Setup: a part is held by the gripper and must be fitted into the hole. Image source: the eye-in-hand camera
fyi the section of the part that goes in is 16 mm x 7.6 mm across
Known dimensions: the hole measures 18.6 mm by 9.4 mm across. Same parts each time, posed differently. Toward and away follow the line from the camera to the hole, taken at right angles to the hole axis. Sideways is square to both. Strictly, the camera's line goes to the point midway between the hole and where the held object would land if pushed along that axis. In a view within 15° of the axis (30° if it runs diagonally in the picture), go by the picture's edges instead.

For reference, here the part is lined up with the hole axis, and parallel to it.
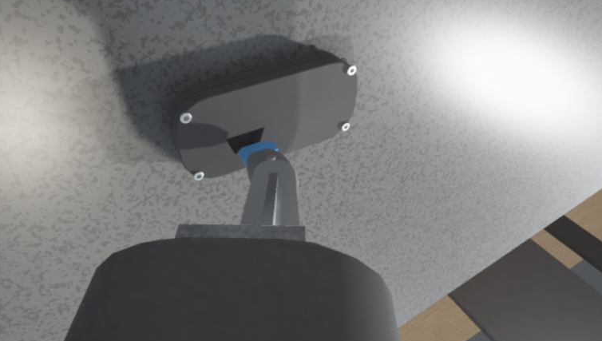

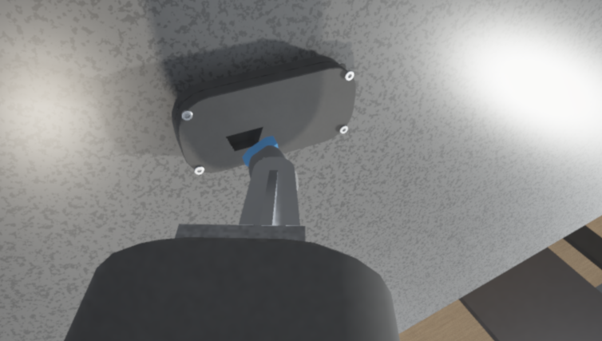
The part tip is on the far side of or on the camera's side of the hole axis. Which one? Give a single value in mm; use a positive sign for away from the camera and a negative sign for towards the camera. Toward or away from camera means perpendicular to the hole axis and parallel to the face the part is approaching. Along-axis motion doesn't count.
-4.4
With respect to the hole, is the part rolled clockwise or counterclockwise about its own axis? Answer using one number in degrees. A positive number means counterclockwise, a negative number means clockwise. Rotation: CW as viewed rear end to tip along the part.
28
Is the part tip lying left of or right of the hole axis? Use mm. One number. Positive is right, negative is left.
3.8
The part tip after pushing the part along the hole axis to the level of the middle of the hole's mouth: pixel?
(248, 129)
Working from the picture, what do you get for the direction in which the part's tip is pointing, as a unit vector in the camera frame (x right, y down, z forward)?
[-0.30, -0.66, 0.69]
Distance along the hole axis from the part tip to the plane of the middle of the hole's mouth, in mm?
14.2 mm
